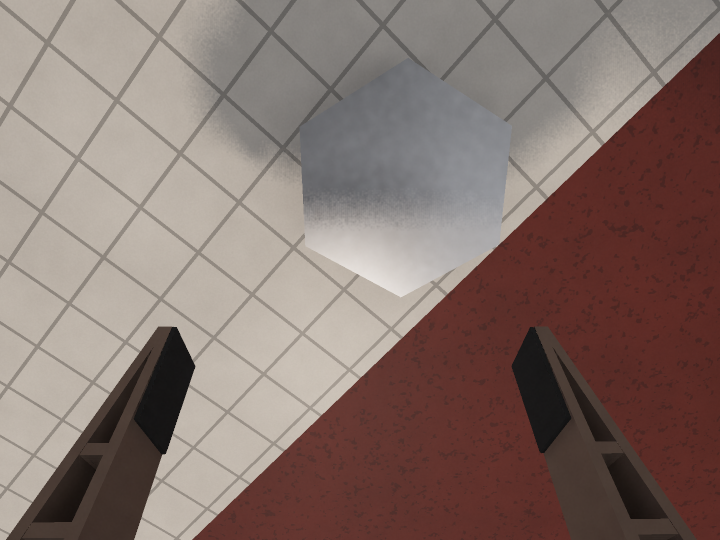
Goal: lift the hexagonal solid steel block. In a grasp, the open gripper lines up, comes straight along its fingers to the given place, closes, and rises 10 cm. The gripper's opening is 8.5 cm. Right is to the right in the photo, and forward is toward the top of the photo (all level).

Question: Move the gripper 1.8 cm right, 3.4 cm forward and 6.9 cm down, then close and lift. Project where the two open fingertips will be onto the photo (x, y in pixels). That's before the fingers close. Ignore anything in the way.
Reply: (290, 183) and (506, 184)

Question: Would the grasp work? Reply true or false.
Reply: true
